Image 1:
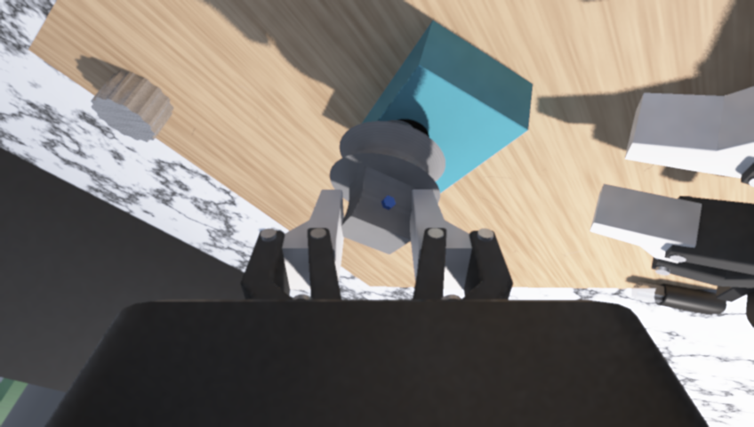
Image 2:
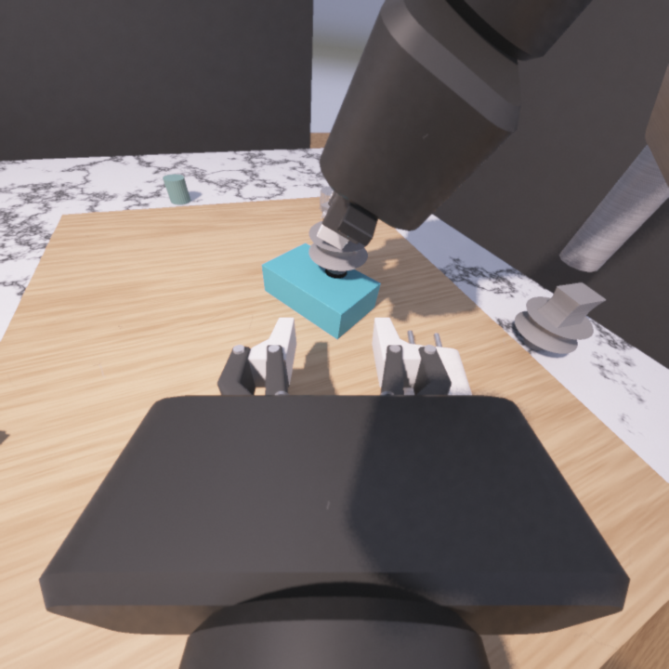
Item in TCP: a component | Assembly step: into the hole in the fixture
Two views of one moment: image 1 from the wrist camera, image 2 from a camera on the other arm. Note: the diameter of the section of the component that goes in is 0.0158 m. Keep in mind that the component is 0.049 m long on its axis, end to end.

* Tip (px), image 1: (398, 132)
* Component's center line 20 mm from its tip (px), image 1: (388, 172)
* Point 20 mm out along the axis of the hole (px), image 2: (338, 247)
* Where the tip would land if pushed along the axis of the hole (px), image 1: (398, 132)
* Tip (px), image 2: (337, 268)
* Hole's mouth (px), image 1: (408, 133)
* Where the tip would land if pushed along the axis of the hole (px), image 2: (337, 268)
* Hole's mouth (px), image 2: (336, 272)
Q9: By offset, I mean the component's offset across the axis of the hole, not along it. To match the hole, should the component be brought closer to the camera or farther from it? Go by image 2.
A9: Closer
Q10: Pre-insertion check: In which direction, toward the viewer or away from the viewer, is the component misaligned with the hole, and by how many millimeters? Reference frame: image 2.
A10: Away from the viewer, 4.4 mm
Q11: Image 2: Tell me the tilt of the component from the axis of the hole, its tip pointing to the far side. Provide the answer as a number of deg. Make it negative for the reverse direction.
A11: 2
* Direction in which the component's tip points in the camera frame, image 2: [-0.07, 0.64, 0.76]
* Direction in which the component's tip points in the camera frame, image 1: [0.22, -0.86, 0.47]
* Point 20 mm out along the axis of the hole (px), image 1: (397, 172)
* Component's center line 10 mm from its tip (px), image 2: (338, 256)
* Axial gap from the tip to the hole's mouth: 0.4 mm
